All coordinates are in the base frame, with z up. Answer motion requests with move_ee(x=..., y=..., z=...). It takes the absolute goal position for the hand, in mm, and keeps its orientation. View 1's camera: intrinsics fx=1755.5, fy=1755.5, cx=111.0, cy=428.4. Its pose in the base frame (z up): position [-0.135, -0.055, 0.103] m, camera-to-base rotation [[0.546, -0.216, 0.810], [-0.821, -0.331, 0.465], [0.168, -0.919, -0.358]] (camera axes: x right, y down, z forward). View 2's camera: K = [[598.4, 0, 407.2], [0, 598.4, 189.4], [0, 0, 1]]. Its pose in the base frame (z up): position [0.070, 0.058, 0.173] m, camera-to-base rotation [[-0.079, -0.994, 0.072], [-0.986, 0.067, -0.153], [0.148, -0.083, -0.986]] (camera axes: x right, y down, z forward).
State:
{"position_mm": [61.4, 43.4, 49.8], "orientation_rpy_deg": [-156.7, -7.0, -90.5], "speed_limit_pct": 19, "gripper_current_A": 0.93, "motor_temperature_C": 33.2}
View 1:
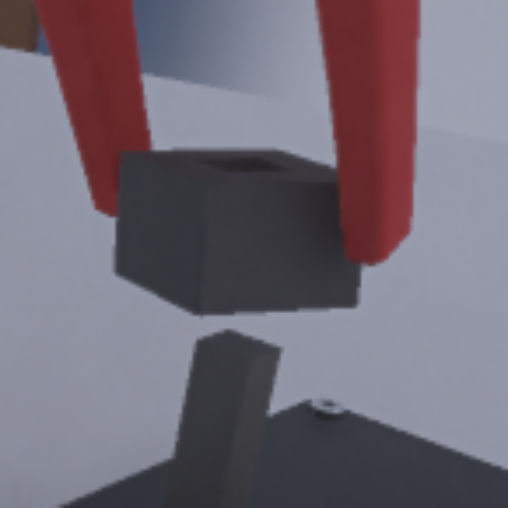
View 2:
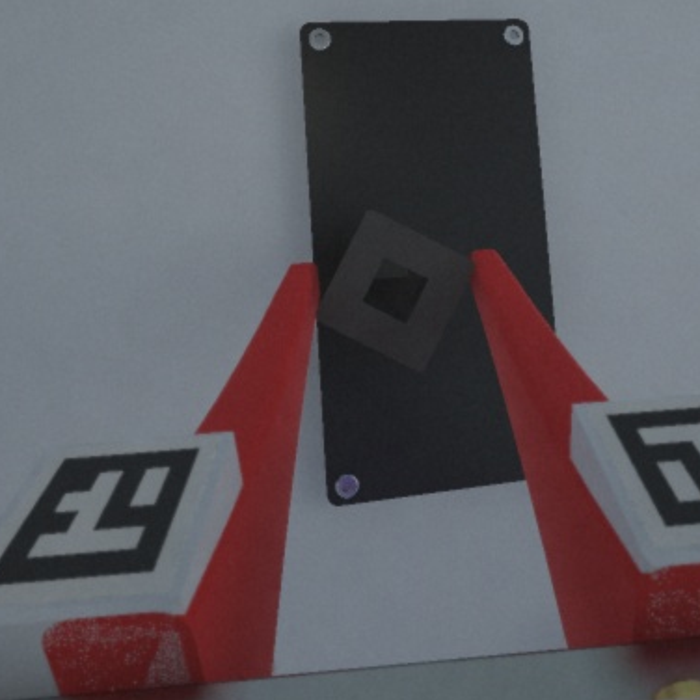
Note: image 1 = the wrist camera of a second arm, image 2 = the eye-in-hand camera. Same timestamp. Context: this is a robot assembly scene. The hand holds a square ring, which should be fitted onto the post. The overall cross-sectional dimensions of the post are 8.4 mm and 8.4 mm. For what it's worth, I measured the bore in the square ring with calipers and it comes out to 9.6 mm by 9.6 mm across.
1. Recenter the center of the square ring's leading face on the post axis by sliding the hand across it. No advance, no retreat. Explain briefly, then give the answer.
Now at [61.4, 43.4, 49.8]
Move by [4.8, -0.1, 0.0]
x: 61.4 + 4.8 = 66.2
y: 43.4 - 0.1 = 43.3
z: 49.8 + 0.0 = 49.8
So: move_ee(x=66.2, y=43.3, z=49.8)

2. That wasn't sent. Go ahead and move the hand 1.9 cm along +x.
move_ee(x=80.4, y=43.4, z=49.8)
